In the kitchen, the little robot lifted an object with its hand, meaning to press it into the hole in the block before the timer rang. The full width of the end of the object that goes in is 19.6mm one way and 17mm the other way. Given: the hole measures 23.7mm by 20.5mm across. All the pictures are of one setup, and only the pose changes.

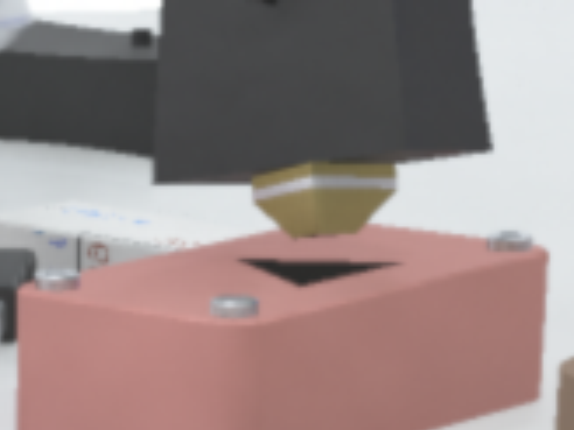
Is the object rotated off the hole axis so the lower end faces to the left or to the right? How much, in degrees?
Right, 5°

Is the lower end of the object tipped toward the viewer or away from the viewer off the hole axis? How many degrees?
Toward, 13°

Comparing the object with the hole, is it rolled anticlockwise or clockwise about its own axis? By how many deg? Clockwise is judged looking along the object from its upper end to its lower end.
Anticlockwise, 2°
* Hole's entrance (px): (312, 269)

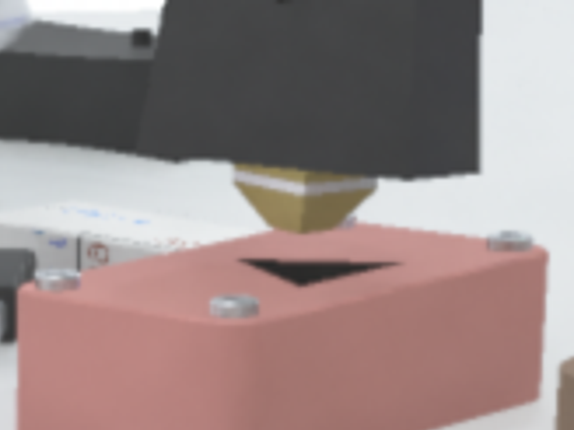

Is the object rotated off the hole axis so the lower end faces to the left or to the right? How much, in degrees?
Left, 3°

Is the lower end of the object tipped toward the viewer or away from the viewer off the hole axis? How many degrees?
Toward, 4°

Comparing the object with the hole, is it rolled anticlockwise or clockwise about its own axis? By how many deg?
Anticlockwise, 7°
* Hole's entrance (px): (312, 269)
